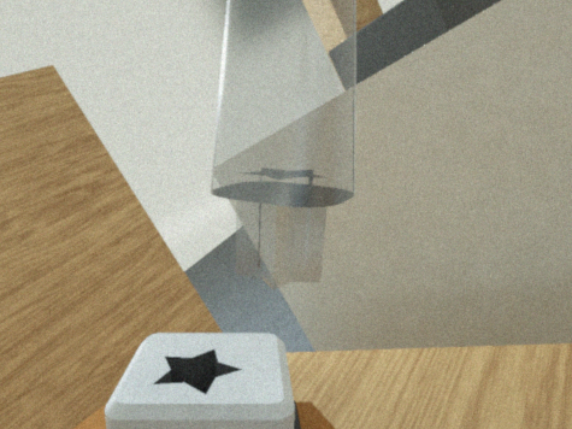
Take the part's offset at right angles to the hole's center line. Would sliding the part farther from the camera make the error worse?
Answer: No
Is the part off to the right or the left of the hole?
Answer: It's off to the right.
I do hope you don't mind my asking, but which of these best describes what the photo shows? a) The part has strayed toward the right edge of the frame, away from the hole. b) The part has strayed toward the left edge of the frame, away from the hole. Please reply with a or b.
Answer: a
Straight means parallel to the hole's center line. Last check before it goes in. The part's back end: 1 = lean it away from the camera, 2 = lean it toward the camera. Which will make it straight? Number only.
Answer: 1
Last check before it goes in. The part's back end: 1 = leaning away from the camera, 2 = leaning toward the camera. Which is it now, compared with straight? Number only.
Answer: 2
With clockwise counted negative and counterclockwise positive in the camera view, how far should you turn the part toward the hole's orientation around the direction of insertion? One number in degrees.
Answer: +28°
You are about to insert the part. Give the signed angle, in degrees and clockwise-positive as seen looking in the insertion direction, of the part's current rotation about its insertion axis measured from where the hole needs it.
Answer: +28°
